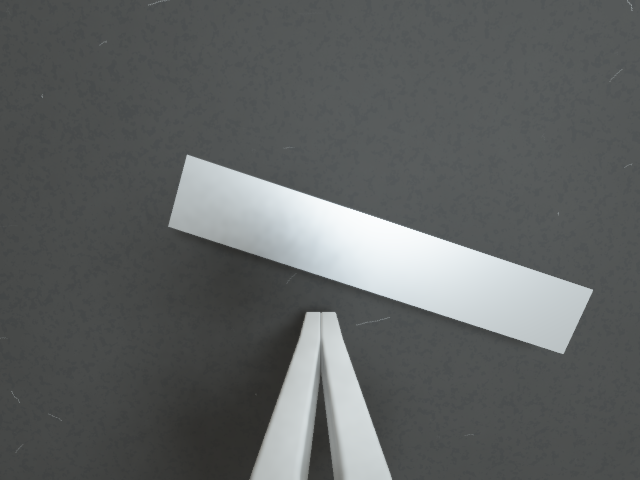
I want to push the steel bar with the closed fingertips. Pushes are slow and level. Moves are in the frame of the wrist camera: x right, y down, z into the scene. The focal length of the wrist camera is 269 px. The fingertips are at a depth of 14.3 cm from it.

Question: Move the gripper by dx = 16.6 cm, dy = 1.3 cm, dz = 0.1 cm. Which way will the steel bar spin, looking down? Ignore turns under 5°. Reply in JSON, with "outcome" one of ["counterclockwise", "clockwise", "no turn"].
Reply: {"outcome": "no turn"}

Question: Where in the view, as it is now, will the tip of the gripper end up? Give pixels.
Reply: (632, 352)

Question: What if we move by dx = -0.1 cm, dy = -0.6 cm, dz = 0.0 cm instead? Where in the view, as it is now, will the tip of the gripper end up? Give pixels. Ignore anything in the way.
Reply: (318, 317)

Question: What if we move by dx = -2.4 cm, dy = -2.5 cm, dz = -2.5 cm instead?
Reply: (266, 291)

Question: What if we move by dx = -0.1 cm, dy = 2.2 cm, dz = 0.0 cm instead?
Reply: (319, 371)

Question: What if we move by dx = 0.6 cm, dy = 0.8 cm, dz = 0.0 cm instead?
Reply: (331, 345)

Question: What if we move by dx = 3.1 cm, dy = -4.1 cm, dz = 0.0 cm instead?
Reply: (379, 252)

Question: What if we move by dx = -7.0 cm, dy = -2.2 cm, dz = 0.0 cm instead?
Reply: (188, 287)
